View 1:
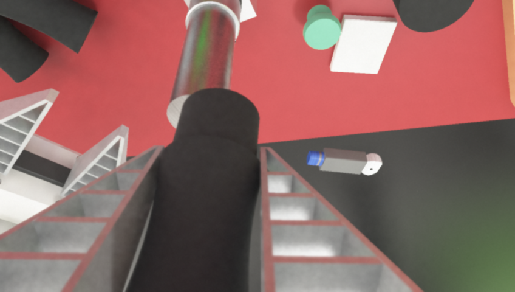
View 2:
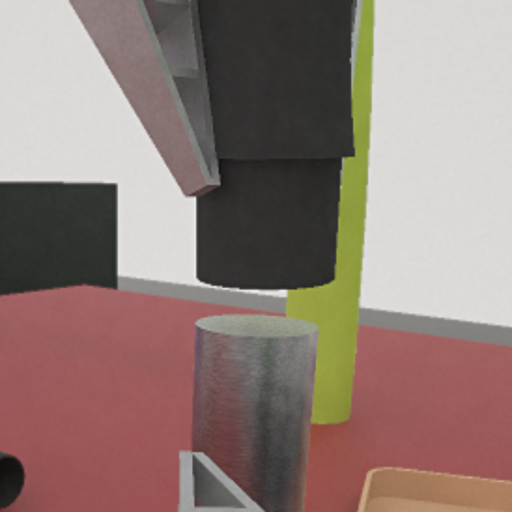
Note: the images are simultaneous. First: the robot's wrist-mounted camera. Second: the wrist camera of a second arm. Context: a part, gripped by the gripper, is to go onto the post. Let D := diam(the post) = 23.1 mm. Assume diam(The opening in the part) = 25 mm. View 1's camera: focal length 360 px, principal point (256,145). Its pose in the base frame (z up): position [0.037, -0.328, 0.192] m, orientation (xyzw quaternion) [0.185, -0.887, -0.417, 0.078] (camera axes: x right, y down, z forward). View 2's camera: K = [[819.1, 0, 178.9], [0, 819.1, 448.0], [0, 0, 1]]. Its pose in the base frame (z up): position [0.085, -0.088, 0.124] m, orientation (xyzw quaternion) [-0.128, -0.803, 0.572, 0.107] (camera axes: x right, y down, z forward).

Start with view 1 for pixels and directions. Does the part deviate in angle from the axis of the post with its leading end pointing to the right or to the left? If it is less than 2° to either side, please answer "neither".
Right

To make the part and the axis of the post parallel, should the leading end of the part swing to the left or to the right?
Left

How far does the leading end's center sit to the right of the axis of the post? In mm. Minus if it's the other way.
8

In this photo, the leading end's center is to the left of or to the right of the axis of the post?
Right

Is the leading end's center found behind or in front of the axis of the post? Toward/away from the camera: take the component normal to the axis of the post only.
In front
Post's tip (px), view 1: (197,117)
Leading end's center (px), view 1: (220,116)
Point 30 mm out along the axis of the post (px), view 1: (186,182)
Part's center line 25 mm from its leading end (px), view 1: (210,175)
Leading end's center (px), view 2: (265,278)
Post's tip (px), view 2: (256,325)
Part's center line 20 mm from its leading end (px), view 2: (268,172)
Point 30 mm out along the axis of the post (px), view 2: (266,155)
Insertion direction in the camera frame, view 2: [-0.03, 0.95, 0.32]
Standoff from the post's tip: 7 mm
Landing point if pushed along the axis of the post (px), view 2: (262,314)
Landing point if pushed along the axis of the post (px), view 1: (222,102)
